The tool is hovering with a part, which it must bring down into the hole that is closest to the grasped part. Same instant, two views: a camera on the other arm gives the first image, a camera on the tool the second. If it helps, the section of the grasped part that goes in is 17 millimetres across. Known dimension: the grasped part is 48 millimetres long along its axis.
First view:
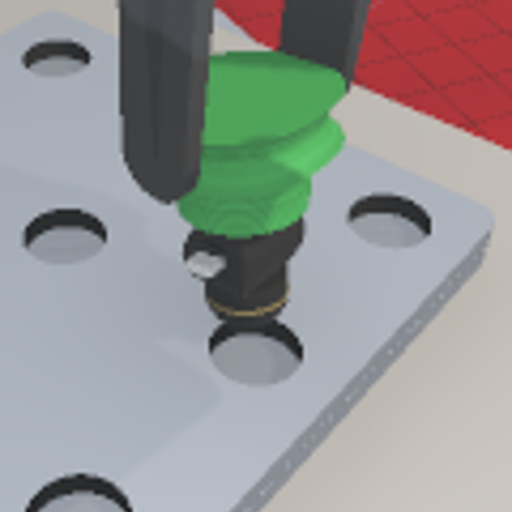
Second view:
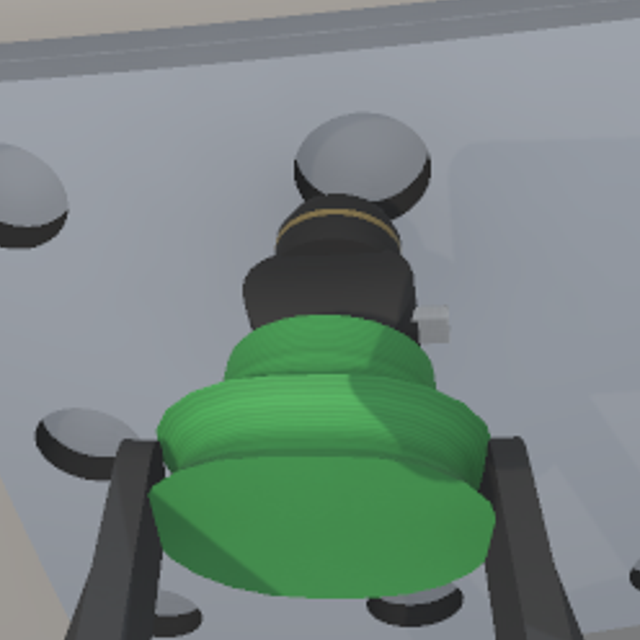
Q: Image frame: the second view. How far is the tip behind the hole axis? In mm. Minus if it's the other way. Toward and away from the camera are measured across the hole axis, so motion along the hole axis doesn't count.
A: 5.6
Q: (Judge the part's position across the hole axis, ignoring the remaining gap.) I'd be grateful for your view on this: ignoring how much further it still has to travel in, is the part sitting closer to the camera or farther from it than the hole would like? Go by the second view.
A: farther
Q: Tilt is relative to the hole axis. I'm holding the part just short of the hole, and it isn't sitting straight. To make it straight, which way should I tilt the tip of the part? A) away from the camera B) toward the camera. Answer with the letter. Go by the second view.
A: A
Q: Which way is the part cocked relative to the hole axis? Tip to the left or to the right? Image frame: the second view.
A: Right
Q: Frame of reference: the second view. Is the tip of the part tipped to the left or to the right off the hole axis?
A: Right
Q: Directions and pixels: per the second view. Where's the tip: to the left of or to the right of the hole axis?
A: Left
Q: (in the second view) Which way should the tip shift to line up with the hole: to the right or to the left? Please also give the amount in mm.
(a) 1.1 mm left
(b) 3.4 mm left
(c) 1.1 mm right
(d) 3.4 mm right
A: d
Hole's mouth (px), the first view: (255, 349)
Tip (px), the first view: (247, 307)
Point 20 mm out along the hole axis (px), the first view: (262, 279)
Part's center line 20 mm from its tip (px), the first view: (244, 224)
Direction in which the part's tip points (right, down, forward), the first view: [0.09, 0.82, 0.56]
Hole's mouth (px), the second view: (362, 171)
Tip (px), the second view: (339, 228)
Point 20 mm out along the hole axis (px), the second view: (366, 259)
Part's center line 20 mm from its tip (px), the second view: (332, 343)
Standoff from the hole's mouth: 5.9 mm
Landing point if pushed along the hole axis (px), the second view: (339, 204)
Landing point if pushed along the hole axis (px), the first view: (245, 326)
